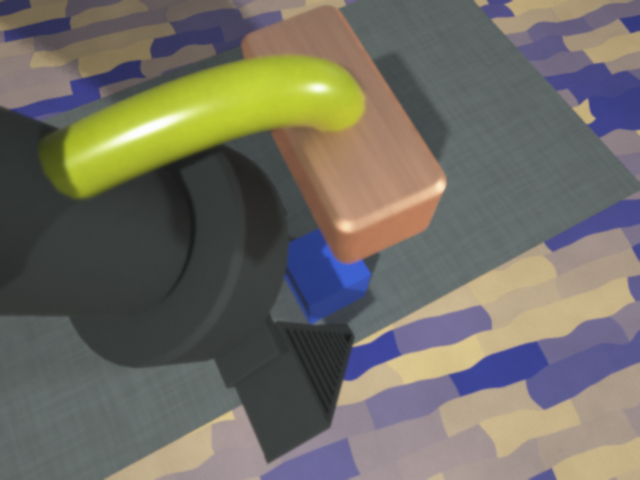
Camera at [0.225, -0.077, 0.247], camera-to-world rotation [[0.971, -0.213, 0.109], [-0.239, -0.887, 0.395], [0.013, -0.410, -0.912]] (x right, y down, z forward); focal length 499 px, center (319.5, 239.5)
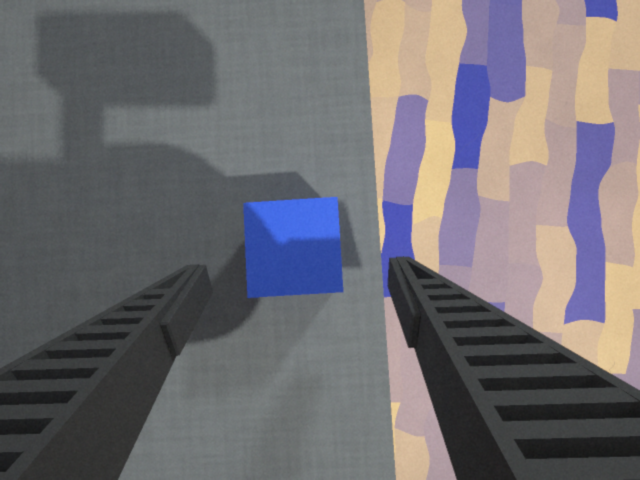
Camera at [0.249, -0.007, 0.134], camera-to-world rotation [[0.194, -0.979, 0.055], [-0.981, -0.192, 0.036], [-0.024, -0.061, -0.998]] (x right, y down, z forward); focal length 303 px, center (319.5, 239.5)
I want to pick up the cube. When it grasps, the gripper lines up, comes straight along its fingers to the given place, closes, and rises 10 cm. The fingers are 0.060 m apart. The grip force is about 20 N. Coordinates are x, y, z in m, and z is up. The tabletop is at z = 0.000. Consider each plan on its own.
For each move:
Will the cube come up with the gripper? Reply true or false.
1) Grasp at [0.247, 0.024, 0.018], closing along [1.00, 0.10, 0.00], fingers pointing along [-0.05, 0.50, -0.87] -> true
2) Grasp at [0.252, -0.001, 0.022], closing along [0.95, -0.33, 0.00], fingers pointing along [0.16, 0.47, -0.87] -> true
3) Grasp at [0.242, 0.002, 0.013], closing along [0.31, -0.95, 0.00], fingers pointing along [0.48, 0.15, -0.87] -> true
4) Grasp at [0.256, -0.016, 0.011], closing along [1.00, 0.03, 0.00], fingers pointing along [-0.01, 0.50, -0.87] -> false
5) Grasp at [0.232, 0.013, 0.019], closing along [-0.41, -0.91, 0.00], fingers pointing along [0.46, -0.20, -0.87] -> false
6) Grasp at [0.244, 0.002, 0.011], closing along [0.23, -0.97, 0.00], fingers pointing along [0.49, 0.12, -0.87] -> true
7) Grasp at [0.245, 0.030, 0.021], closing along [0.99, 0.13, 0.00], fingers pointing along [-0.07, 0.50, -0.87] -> true
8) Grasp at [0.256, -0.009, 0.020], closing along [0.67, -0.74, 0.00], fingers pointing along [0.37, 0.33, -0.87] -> false
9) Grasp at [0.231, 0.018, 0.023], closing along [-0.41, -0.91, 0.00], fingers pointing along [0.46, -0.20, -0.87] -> false
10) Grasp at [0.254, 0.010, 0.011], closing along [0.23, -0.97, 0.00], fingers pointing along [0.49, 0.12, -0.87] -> true
